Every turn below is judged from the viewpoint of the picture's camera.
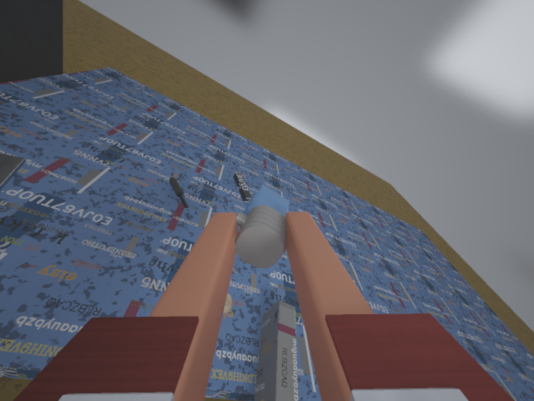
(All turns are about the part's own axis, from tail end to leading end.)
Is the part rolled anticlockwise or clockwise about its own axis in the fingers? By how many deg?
Clockwise, 31.1°

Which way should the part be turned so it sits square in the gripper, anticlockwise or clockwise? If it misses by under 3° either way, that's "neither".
Anticlockwise
